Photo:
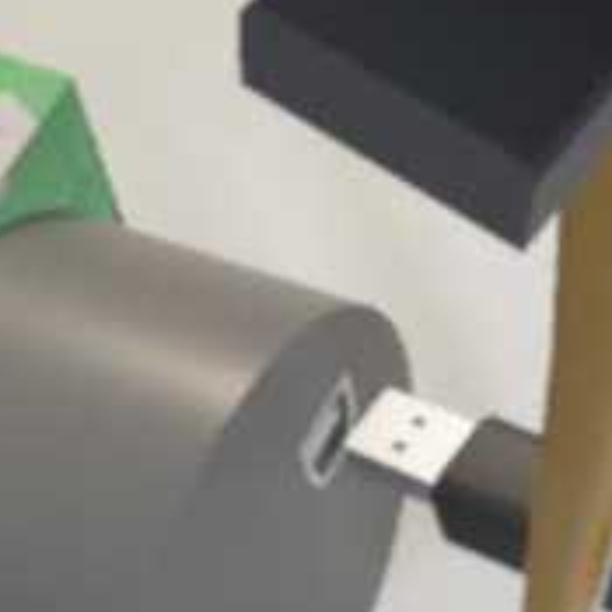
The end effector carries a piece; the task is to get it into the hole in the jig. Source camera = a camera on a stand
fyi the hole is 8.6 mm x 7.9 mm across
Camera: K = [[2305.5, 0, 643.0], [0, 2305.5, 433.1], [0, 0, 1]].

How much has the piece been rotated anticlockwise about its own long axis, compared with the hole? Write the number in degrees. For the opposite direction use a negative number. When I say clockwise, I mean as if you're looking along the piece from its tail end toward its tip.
-1.8
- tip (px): x=372, y=437

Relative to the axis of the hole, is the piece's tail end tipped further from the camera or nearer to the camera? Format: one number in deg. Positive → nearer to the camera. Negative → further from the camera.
10.5

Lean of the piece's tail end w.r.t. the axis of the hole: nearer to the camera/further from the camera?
nearer
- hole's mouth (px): x=330, y=436
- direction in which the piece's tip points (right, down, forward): [-0.85, -0.34, 0.41]

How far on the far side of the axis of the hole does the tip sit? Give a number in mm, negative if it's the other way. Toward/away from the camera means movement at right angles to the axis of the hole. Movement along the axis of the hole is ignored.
-2.7

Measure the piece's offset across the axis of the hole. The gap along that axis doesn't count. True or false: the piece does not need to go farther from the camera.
False
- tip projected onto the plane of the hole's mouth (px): x=326, y=421
